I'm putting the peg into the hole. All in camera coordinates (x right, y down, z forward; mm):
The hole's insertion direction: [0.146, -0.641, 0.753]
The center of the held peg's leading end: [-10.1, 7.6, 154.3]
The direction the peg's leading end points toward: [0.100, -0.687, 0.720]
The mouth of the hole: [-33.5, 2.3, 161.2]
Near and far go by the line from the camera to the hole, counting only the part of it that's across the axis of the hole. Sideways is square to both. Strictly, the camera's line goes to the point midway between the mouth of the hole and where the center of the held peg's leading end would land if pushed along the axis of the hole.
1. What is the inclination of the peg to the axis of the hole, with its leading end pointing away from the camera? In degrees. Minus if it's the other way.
-2.2
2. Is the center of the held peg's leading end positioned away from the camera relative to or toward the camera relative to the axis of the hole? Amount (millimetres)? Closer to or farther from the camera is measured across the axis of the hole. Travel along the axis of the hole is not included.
8.8 mm toward
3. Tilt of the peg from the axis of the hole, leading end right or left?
Left
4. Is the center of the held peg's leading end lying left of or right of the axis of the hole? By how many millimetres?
22.7 mm right
